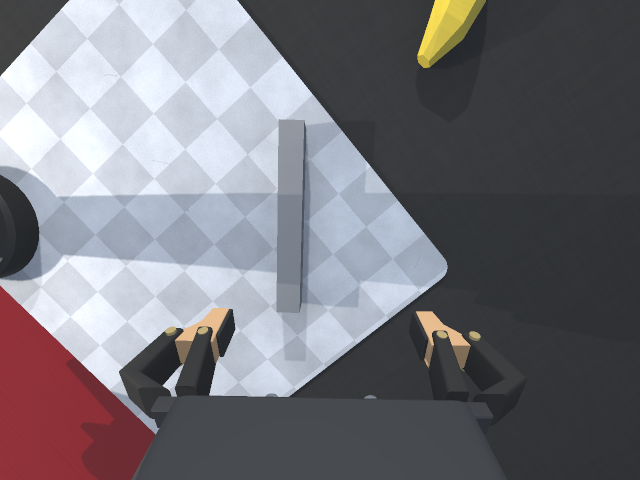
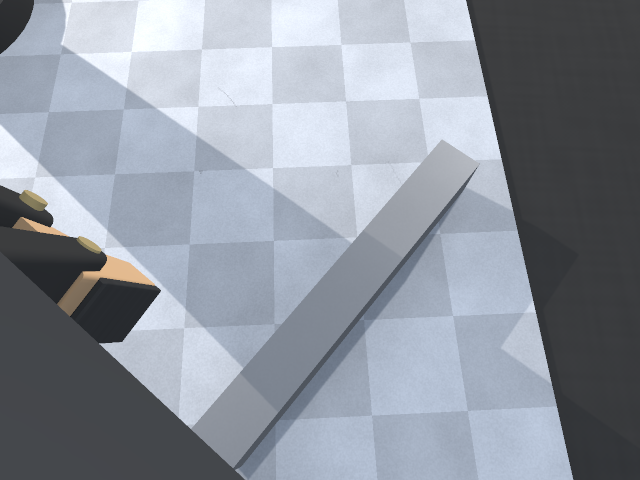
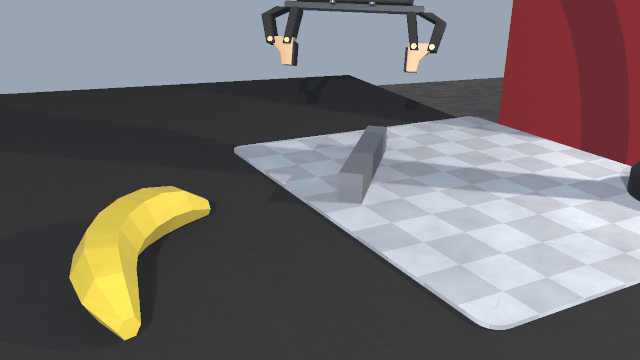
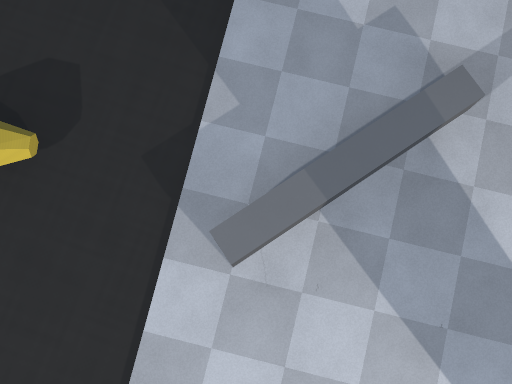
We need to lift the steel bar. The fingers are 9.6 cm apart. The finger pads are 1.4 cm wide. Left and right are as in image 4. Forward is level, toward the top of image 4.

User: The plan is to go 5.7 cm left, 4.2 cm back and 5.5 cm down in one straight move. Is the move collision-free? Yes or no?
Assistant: Yes
